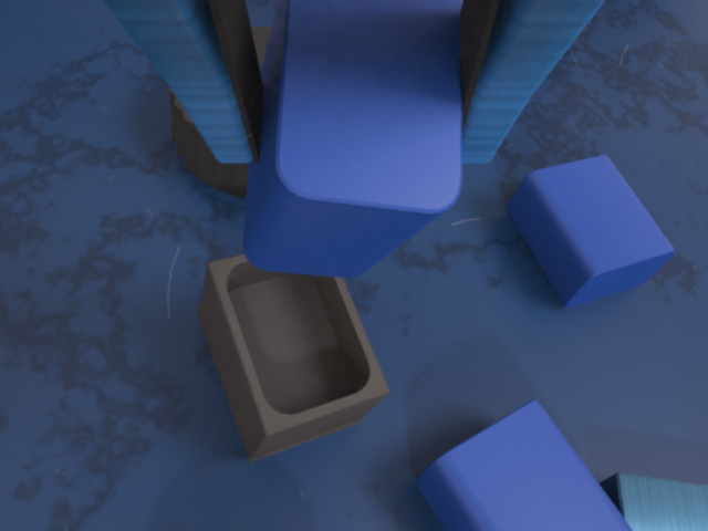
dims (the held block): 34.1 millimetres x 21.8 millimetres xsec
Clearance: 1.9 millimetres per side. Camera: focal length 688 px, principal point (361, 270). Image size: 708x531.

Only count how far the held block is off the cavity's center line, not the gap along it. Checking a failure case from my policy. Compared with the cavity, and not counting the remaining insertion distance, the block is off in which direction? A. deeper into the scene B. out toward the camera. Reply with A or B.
A
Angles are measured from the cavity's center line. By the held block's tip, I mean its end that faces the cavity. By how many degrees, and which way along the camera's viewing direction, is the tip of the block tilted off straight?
12° away from the camera
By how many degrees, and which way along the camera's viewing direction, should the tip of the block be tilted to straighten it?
12° toward the camera
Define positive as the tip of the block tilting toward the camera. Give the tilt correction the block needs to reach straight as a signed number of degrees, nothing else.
12
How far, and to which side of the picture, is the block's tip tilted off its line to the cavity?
5° to the left
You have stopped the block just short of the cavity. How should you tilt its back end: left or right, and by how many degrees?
Left, 5°
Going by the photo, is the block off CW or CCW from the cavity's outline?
It's off 21° CW.
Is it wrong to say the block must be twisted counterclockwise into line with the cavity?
No
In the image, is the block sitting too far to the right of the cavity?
No
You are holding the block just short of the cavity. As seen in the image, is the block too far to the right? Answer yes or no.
No
